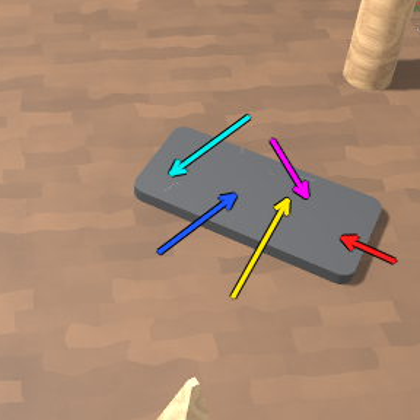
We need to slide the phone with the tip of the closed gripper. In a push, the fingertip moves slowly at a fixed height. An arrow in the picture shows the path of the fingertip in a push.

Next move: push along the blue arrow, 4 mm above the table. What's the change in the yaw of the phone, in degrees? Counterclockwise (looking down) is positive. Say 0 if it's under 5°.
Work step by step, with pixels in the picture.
The push goes from [159, 251] to [234, 195].
In the picture, it goes mostly right.
The center of mass is at [255, 198].
The push's line passes above the center of mass.
Pushing right, above the center of mass, turns it clockwise.
Answer: -22
